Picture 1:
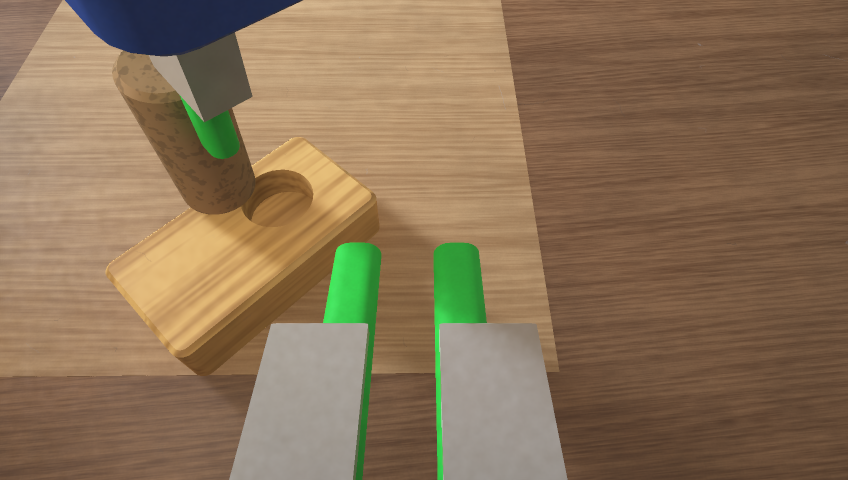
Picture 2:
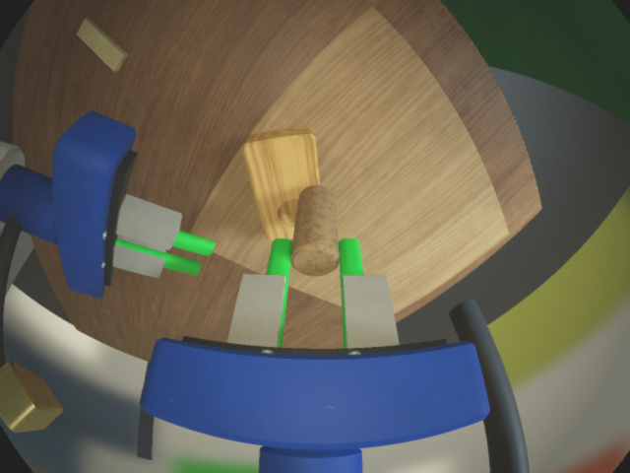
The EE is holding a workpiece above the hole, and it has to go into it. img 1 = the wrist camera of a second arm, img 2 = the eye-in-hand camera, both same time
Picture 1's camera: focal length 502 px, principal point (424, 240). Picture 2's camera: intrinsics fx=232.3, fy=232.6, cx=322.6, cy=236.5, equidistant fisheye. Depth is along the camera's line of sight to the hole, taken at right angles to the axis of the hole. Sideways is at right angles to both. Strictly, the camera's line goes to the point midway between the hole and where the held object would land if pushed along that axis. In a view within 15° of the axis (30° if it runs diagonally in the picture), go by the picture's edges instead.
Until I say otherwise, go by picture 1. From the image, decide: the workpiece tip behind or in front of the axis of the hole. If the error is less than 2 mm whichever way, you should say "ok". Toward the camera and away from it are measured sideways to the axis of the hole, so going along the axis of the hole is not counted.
Behind
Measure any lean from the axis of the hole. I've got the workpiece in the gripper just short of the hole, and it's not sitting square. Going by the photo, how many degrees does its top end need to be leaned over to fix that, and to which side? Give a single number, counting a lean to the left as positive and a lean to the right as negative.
3°
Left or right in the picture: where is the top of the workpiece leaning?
Right
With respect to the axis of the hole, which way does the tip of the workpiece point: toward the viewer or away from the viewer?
Away
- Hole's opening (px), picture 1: (277, 197)
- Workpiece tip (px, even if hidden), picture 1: (219, 186)
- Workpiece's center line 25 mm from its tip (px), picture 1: (202, 148)
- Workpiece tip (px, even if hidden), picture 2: (316, 199)
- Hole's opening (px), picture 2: (295, 213)
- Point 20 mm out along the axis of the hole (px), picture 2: (295, 229)
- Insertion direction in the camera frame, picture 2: [-0.11, -0.68, 0.73]
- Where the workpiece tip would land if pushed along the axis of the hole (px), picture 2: (316, 197)
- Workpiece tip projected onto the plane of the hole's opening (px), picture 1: (221, 190)
